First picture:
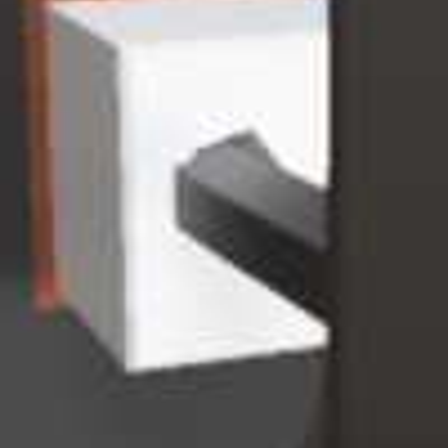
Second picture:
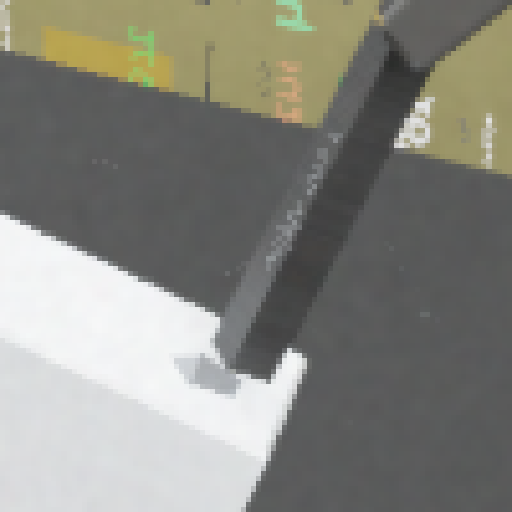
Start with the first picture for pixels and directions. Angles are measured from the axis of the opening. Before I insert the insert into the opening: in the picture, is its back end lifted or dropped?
Lifted
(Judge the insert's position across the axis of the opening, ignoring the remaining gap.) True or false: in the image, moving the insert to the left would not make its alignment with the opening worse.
False
